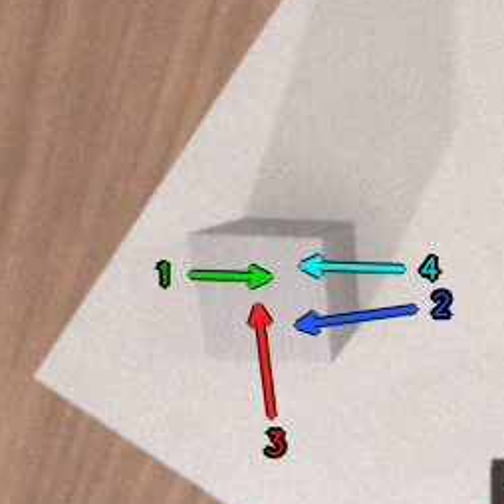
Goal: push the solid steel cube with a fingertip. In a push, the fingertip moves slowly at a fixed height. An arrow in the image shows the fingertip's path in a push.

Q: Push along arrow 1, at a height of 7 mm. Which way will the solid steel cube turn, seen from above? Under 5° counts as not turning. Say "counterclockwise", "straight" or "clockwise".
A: straight
